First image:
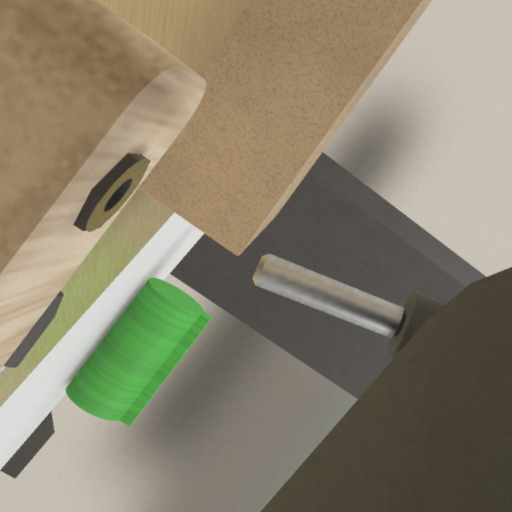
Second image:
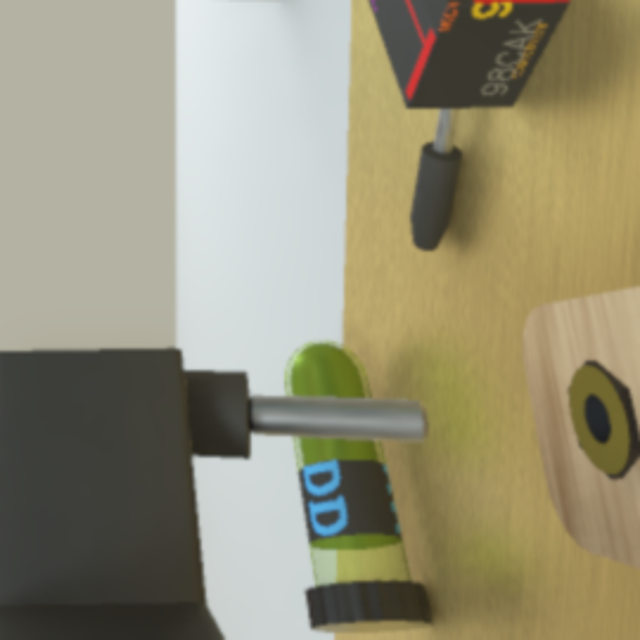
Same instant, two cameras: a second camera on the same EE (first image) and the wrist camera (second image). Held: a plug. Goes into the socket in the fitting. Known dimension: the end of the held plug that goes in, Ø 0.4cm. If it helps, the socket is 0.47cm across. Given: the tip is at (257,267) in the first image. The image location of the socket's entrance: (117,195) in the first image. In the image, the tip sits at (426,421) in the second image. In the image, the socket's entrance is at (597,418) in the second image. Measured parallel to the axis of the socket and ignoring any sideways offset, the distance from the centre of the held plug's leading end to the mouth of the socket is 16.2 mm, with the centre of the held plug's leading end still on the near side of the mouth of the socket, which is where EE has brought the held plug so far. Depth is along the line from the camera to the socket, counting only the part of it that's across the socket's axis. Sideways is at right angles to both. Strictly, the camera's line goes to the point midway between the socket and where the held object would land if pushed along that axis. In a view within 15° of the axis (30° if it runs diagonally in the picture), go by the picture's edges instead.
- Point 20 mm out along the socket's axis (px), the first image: (273,301)
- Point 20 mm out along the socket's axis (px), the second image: (397,422)
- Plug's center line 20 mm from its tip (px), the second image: (229,413)
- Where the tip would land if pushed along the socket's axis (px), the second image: (585,418)
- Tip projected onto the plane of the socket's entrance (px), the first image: (129,178)

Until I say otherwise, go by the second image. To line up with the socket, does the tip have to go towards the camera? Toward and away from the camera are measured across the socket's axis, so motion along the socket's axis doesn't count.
Yes

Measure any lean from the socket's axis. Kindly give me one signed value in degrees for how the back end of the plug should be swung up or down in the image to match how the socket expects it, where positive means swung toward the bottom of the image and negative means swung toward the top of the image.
+3°

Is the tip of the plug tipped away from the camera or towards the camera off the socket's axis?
Towards

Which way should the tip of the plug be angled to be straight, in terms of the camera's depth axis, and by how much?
Away from the camera, 13°

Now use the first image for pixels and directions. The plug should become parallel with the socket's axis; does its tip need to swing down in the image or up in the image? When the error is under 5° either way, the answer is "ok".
Up

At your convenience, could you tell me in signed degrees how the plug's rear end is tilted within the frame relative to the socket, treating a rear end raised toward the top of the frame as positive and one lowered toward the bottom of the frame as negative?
+14°
